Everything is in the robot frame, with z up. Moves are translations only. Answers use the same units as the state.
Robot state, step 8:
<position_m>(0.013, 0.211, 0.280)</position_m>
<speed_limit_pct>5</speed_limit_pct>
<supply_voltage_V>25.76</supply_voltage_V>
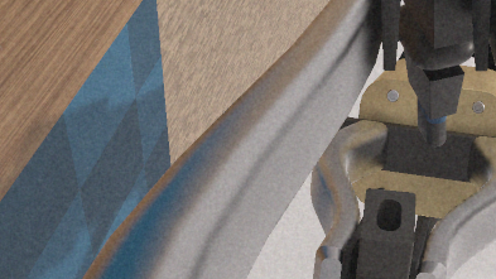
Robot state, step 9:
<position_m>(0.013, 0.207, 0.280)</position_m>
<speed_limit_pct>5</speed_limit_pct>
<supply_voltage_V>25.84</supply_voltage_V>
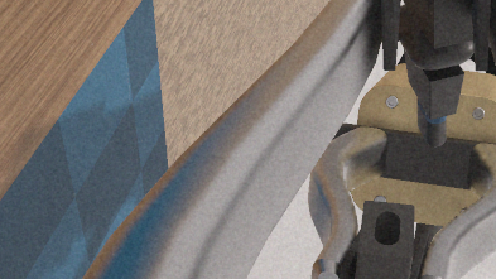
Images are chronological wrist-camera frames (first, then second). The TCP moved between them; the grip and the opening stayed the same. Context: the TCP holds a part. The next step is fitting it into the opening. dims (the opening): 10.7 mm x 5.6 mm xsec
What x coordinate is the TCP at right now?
0.013 m
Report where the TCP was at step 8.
(0.013, 0.211, 0.280)
